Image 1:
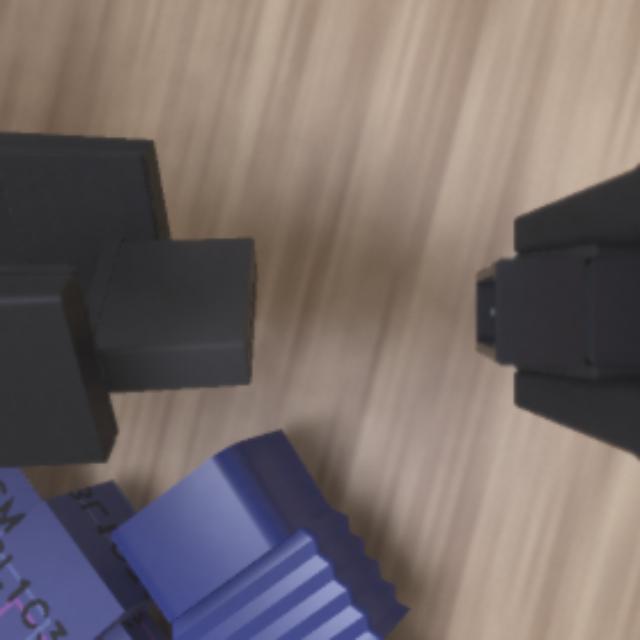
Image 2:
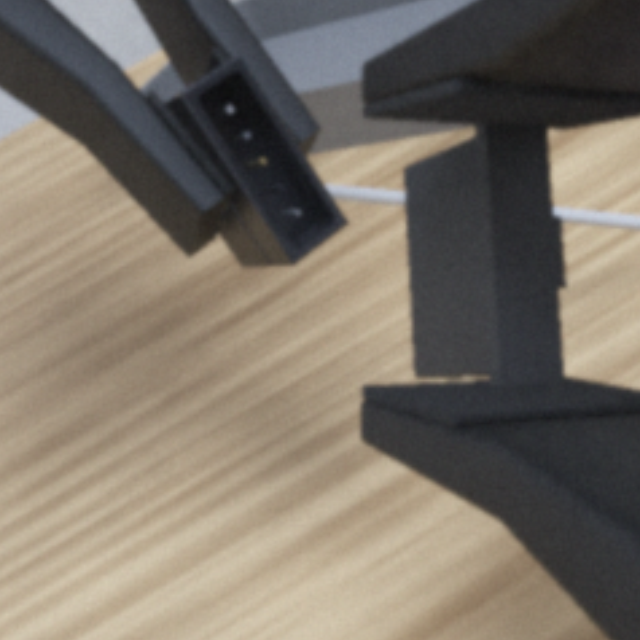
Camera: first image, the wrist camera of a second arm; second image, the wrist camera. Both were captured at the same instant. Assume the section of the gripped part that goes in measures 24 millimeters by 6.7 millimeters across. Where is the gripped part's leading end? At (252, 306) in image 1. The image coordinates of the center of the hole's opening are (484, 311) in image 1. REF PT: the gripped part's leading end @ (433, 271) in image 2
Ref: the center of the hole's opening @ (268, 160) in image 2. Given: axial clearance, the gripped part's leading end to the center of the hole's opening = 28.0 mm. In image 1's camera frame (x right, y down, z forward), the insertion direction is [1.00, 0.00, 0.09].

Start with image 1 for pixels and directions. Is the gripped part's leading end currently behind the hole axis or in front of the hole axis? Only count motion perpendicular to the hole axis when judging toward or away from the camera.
behind
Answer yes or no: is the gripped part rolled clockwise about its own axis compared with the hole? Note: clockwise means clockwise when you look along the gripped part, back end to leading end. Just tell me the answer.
yes
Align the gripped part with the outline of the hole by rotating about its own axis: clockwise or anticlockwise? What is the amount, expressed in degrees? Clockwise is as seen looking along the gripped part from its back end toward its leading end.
anticlockwise, 35.4 degrees
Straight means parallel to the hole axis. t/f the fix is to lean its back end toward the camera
false
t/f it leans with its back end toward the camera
true
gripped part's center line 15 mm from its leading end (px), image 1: (128, 312)
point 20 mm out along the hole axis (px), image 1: (300, 311)
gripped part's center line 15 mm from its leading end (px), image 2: (503, 255)
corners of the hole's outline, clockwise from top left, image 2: (194, 97), (238, 67), (338, 220), (297, 251)
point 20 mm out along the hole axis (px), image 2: (325, 143)
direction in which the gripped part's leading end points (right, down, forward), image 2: [-0.37, 0.13, 0.92]
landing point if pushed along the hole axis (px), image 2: (335, 272)
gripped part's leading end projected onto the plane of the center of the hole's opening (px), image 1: (472, 306)
